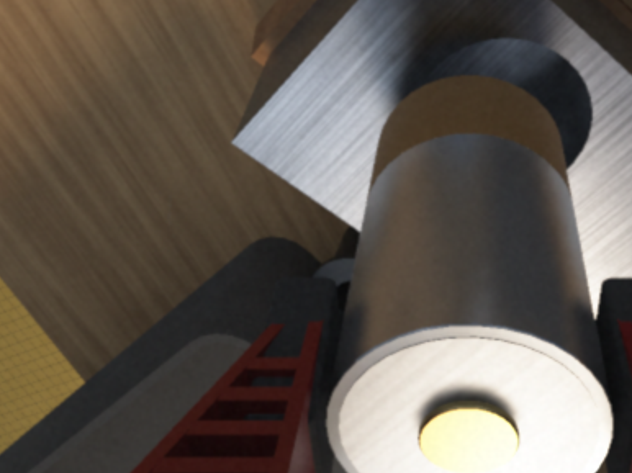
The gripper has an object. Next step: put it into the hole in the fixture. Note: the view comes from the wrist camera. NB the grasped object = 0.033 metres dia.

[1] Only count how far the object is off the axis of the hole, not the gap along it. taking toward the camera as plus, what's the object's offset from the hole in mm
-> -1.3 mm
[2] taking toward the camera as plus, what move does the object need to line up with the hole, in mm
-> +1.3 mm
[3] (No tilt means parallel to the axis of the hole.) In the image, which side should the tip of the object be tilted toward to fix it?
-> Left
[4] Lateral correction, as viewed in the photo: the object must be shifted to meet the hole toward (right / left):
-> Right
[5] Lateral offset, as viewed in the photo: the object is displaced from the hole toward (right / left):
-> Left
